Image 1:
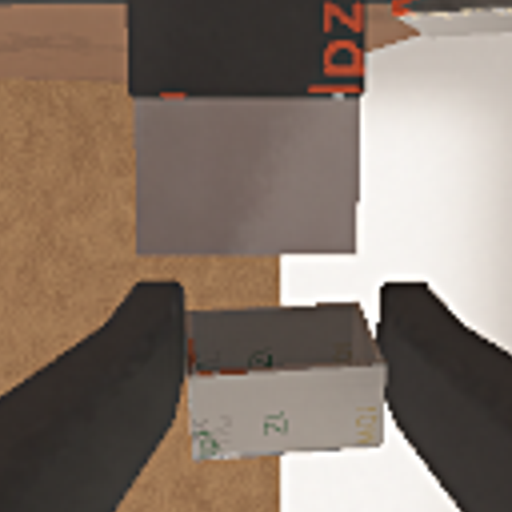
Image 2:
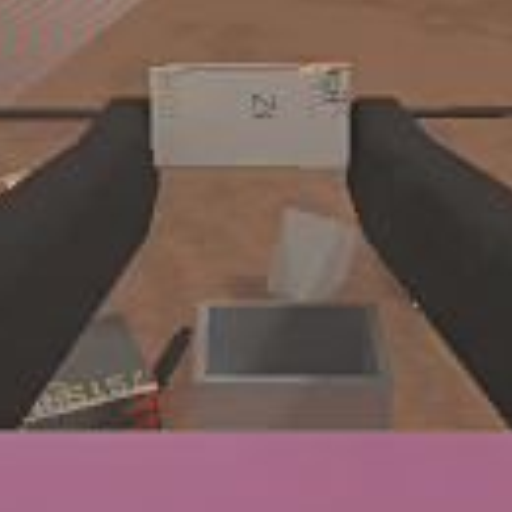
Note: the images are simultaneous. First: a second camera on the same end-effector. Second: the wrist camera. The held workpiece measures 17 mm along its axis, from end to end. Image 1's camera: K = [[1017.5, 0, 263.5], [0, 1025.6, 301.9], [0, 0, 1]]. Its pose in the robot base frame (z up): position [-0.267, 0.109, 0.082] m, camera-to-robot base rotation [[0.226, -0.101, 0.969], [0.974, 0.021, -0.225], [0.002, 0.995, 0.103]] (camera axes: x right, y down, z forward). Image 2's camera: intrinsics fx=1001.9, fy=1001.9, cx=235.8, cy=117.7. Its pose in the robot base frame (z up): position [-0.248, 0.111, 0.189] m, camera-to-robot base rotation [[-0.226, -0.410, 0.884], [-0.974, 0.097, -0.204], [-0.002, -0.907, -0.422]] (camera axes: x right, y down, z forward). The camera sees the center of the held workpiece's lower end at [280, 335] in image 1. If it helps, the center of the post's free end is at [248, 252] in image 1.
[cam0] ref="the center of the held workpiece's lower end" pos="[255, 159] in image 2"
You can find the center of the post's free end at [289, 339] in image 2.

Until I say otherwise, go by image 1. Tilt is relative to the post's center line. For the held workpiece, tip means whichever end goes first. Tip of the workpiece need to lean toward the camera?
No

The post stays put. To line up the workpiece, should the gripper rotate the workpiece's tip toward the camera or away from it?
Rotate the tip 21° away from the camera.

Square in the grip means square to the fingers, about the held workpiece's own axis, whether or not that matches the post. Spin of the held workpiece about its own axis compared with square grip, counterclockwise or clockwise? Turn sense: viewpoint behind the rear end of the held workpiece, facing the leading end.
clockwise

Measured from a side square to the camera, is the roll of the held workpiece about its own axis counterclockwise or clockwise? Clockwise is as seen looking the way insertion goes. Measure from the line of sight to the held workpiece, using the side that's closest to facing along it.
clockwise

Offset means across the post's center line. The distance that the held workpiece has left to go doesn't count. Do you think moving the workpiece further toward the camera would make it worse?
No

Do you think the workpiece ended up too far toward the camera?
No
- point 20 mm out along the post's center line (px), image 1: [249, 389]
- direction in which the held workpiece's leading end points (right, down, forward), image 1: [-0.01, -0.89, -0.45]
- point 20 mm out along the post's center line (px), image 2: [292, 231]
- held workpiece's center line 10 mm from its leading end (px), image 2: [255, 104]
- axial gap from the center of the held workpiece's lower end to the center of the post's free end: 16.3 mm
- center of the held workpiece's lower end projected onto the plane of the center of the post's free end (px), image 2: [255, 237]
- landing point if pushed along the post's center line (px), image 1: [280, 242]

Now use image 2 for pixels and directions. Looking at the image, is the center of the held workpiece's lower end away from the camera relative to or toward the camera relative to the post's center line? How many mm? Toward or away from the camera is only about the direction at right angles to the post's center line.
30.4 mm away

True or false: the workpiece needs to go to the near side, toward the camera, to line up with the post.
True
